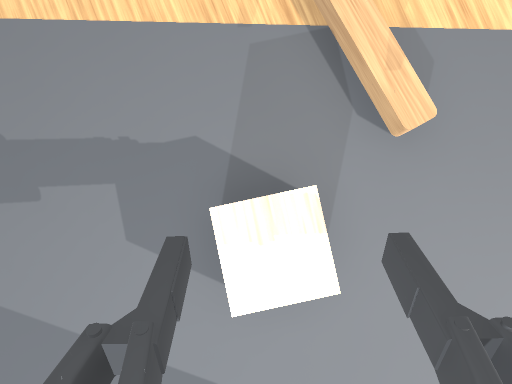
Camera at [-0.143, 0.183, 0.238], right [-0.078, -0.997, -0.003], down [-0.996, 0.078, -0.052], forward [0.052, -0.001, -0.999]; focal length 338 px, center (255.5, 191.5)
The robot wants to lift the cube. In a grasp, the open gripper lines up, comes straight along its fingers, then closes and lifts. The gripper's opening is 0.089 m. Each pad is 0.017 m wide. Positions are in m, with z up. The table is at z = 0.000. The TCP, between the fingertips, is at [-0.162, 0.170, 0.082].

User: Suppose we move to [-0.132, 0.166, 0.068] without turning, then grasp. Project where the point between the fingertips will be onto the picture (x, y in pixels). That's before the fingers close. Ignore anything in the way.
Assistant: [288, 184]

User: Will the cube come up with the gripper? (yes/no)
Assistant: no

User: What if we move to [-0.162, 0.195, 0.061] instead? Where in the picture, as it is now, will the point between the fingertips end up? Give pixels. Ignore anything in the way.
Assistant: [235, 248]

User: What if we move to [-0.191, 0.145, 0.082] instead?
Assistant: [347, 309]

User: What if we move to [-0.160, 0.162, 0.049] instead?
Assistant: [296, 237]
